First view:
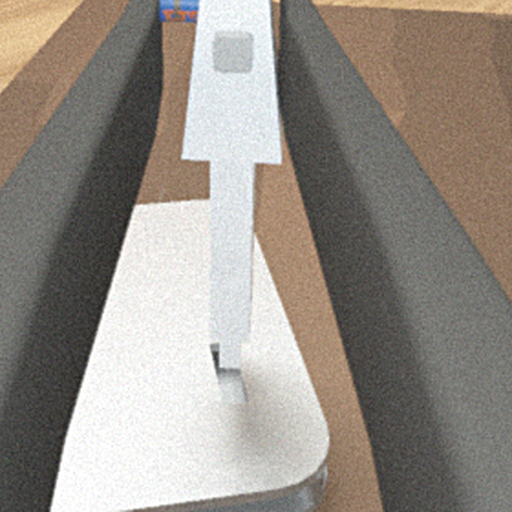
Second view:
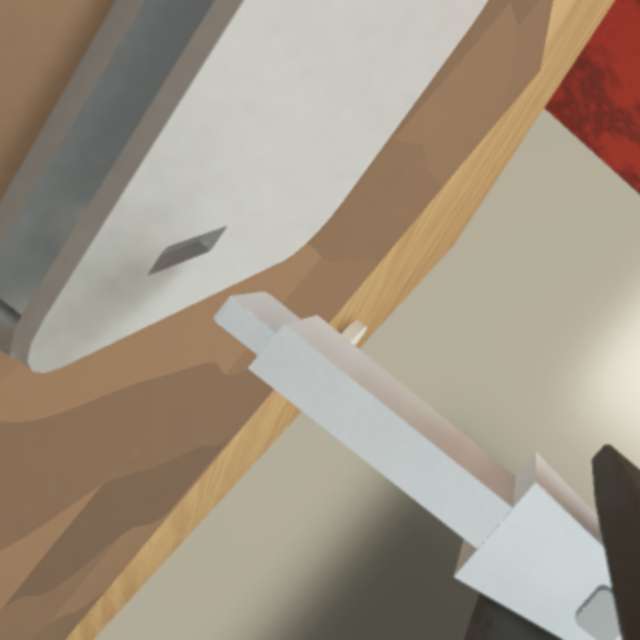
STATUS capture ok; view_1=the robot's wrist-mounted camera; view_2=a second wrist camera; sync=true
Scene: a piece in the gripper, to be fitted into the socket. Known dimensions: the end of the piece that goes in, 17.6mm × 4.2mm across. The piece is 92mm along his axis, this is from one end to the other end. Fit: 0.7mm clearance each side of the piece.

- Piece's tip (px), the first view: (232, 340)
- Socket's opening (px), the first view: (227, 371)
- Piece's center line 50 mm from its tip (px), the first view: (234, 129)
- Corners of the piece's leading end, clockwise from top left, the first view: (225, 313), (243, 314), (239, 369), (219, 367)
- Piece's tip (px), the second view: (240, 304)
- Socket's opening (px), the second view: (189, 249)
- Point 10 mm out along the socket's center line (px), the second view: (244, 293)
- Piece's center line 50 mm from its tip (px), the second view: (502, 514)
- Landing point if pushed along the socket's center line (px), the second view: (178, 254)
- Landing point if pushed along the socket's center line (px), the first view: (231, 381)
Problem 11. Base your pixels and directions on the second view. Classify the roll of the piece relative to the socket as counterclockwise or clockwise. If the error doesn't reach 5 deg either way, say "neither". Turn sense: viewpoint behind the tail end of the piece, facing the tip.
Clockwise
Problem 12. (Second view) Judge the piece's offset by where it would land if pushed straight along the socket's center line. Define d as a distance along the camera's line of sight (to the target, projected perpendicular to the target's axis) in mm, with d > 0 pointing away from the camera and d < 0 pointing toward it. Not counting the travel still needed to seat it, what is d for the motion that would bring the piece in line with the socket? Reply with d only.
2.7
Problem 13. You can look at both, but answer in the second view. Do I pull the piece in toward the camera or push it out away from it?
Push it out away from the camera, 2.7 mm.
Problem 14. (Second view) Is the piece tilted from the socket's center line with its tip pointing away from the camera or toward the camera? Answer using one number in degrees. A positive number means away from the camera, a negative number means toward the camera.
0
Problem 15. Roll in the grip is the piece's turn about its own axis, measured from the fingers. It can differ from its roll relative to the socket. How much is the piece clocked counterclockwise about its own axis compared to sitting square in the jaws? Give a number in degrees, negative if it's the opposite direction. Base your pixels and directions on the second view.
-4
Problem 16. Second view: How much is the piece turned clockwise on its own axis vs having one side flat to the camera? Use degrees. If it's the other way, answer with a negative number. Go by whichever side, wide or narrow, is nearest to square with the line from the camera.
-13
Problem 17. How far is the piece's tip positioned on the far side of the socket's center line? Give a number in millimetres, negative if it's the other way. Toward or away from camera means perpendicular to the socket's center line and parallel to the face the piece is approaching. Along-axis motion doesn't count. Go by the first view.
-3.0
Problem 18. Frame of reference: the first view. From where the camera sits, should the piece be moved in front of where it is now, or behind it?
behind
